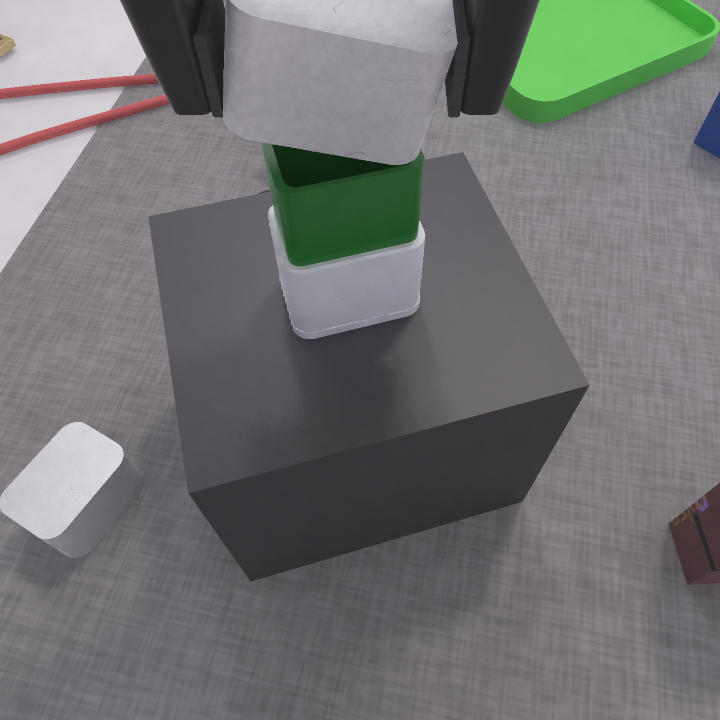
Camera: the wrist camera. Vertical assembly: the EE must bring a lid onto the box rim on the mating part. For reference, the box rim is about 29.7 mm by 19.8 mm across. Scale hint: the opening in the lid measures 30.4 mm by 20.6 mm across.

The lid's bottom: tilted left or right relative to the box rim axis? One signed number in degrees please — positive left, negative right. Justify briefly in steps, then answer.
Bottom at (325,106)
10 mm back along its center line: (334,57)
If it were straight, that would be at (321,56)
The difference has a component of 12.8 px right
At about 5.85 px/mm, that's 12.8 / 5.85 = 2.2 mm
Its back end leans asin(2.2 / 10) = 13° that way, so its bottom points left
Answer: 13
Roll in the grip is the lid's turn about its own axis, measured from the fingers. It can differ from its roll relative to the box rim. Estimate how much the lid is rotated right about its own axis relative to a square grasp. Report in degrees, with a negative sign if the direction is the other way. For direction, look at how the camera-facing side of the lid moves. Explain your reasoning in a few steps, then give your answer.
Across its bottom, its midline runs from (227,88) to (417,124)
Square in the fingers, that would run from (227,88) to (417,124)
So it's rolled about 0°
Answer: 0
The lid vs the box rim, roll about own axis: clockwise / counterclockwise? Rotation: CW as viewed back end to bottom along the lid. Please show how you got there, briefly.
Across its bottom, its midline runs from (227,88) to (417,124)
Matched to the box rim, that would run from (228,107) to (413,106)
So it's rolled about 16° clockwise
Answer: Clockwise
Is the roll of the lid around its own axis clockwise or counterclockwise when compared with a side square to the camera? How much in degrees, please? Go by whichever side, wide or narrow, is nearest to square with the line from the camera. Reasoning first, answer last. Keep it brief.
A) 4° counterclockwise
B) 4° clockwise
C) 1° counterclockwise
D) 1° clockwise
Across its bottom, its midline runs from (227,88) to (417,124)
Square to the camera, that would run from (228,83) to (417,129)
So it's rolled about 4° counterclockwise
Answer: A
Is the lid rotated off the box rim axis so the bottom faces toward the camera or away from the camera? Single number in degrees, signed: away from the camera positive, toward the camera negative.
1
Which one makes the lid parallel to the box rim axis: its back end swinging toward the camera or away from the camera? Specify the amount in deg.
Away, 1°
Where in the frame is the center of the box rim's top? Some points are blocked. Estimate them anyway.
(341,146)
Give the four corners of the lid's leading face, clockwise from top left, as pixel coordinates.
(235,46), (415,82), (420,171), (218,136)
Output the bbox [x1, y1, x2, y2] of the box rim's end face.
[257, 102, 428, 196]
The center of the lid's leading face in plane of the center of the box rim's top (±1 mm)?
No
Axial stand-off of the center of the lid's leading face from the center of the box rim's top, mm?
9.8 mm
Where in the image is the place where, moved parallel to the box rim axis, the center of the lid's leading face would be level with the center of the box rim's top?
(328,149)
